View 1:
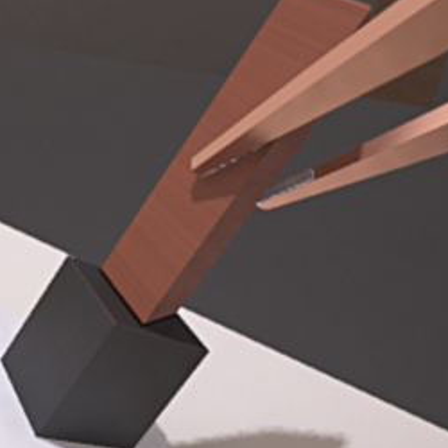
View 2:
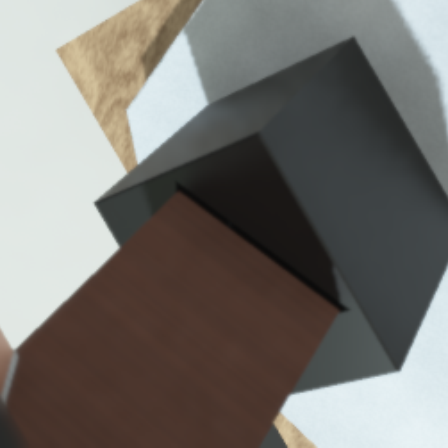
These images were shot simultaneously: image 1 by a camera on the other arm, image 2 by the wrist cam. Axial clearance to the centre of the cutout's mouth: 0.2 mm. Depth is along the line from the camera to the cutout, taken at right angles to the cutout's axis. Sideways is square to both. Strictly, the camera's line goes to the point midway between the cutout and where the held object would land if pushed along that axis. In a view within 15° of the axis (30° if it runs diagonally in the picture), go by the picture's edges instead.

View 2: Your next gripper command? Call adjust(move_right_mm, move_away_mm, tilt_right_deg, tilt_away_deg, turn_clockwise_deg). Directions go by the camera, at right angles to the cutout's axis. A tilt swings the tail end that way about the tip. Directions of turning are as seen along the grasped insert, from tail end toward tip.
adjust(-0.1, 0.4, 0, 0, 0)
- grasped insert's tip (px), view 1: [139, 302]
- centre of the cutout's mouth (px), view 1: [138, 302]
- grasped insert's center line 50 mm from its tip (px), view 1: [219, 189]
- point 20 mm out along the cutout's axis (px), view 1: [169, 259]
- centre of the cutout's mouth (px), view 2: [235, 282]
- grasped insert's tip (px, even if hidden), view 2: [236, 281]
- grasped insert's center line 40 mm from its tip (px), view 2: [125, 422]
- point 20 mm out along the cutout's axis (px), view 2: [185, 345]
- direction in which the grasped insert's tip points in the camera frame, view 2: [0.51, -0.30, 0.80]
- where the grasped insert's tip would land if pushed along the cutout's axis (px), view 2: [236, 281]
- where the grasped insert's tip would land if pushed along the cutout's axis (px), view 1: [139, 303]
